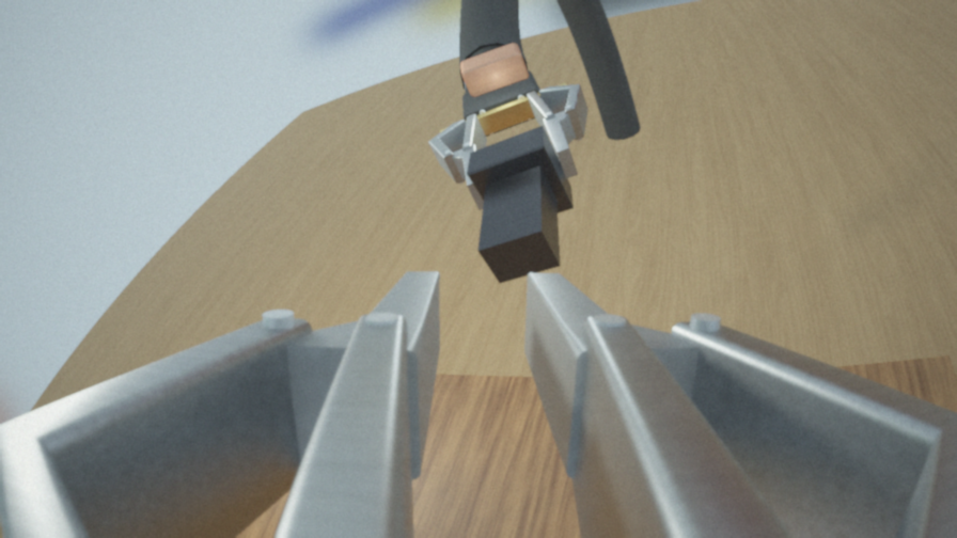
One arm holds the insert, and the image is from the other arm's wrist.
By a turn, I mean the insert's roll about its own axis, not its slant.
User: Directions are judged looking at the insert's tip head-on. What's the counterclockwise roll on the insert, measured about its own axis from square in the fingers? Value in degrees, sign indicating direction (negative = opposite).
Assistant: 5
